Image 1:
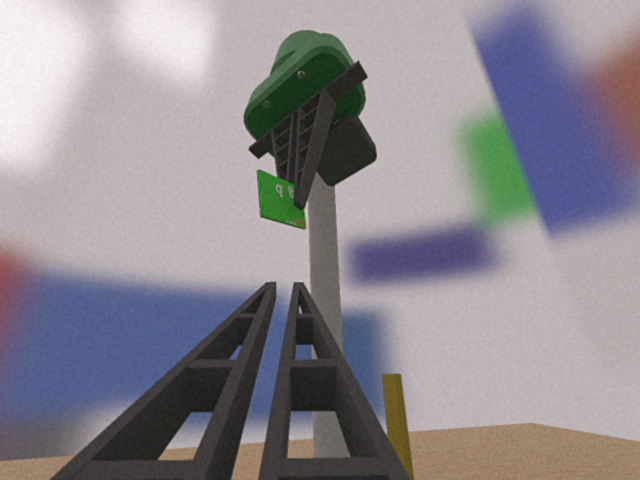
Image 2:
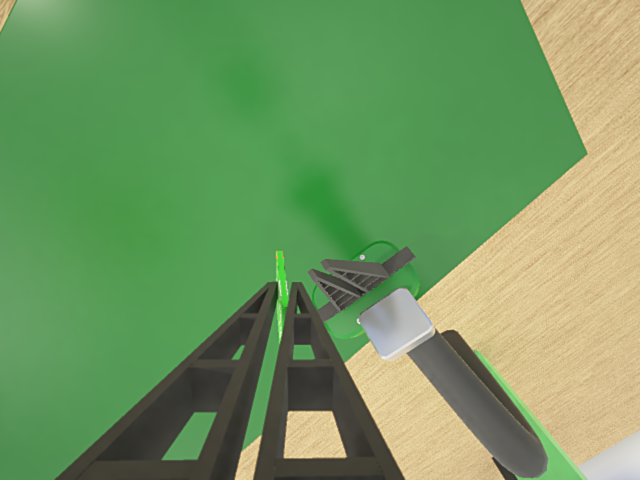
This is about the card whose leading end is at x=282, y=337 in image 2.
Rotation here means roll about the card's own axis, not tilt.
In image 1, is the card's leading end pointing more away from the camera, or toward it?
toward

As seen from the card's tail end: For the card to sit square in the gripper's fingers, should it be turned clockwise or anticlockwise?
clockwise

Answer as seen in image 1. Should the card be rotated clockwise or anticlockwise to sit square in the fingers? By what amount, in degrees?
9° anticlockwise
